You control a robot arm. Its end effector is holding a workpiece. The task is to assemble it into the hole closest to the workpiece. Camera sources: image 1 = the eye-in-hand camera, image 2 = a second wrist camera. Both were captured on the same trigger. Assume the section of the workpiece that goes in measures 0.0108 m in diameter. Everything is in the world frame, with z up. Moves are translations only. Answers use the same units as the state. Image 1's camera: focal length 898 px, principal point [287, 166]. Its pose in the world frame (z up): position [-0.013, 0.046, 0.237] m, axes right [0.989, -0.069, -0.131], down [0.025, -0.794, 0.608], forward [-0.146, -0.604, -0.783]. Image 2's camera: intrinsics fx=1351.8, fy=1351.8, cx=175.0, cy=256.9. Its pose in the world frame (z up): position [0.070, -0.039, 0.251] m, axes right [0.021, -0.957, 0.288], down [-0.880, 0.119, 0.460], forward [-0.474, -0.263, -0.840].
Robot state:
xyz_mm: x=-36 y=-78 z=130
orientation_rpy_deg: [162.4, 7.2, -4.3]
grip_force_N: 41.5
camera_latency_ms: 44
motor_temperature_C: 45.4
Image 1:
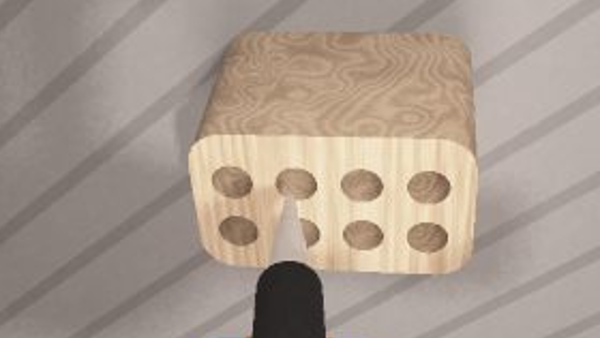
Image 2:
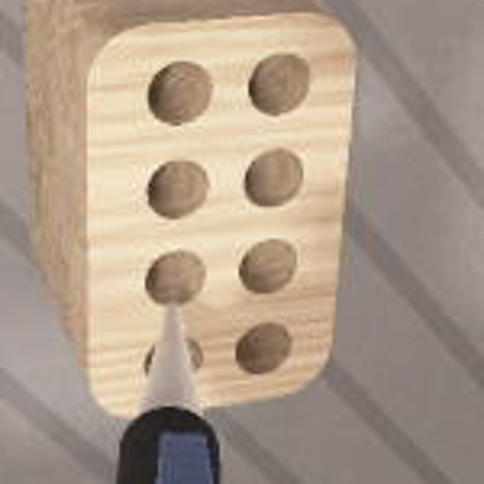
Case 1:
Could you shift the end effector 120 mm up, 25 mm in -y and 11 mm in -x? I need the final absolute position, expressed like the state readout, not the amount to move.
x=-47 y=-103 z=250
